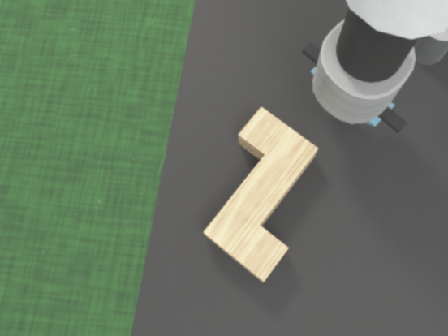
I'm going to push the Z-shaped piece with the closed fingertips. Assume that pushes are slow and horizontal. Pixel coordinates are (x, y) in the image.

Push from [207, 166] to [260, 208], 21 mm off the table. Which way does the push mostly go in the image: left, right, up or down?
right

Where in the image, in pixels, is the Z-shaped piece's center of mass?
[262, 192]

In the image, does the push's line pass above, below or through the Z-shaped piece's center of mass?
Below it

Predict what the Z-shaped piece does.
It slides, and turns counterclockwise by about 25° (seen from above).
